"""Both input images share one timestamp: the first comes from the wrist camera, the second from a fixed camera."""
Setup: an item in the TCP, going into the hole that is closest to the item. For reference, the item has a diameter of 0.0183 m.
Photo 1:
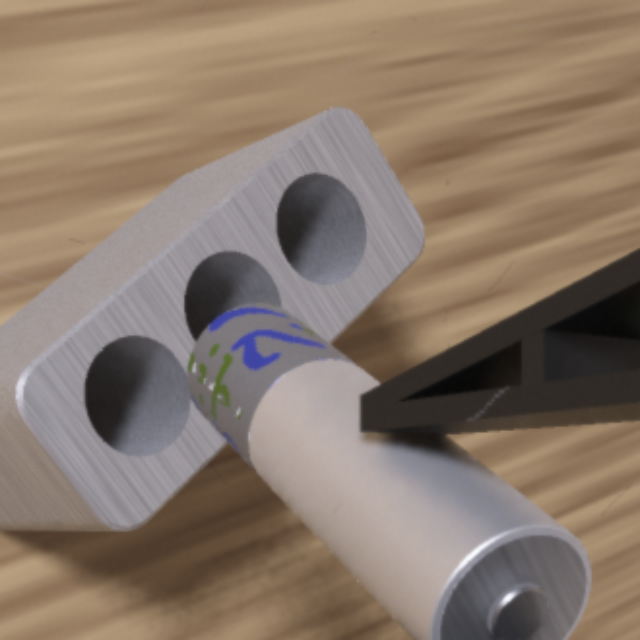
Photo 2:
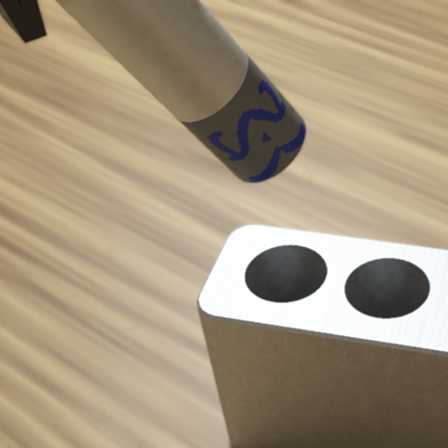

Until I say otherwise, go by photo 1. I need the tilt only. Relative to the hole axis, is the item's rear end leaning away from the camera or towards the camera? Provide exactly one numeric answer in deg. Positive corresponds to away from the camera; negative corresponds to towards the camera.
-12

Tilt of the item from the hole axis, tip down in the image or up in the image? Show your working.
Tip at [248, 366]
50 mm back along its center line: [435, 537]
If it were straight, that would be at [508, 315]
The difference has a component of 204.5 px down in the image
At about 9.49 px/mm, that's 204.5 / 9.49 = 21.5 mm
Its rear end leans asin(21.5 / 50) = 25° that way, so its tip points up in the image
=> Up

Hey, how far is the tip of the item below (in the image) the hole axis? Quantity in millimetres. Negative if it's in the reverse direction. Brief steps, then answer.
Tip at [248, 366], hole at [138, 396]
Gap along the axis ≈ 34.6 mm
Pushed straight in, it lands at [130, 388]
Its miss has a component of 8.9 px up in the image
Scale that way ≈ 6.3 px/mm
Offset = 8.9 / 6.3 = 1.4 mm
=> -1.4

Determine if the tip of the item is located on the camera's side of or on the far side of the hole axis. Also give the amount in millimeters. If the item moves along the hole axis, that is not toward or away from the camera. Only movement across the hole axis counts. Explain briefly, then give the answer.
Photo 1: tip at [248, 366], hole at [138, 396]
Photo 2: tip at [269, 146], hole at [285, 272]
Let g be the gap along the axis, d the offset away from photo 1's camera, and s the offset downward in photo 1
s ≈ -1.4 mm
In photo 1 it looks 15.5 mm out along the axis: 0.48 g + 0.88 d + 0.01 s = 15.5
In photo 2 it looks 26.2 mm out along the axis: 0.72 g - 0.54 d - 0.43 s = 26.2
Solving: g = 34.6 mm, d = -1.3 mm
=> Camera's side, 1.3 mm
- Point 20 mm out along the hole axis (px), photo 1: [202, 384]
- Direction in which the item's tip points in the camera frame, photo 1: [-0.36, -0.46, 0.81]
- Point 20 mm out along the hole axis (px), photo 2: [276, 206]
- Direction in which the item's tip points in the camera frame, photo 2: [0.50, 0.48, 0.72]
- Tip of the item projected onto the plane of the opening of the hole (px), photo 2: [286, 267]

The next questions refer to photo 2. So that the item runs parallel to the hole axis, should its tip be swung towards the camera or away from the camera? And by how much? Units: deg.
Towards, 8°
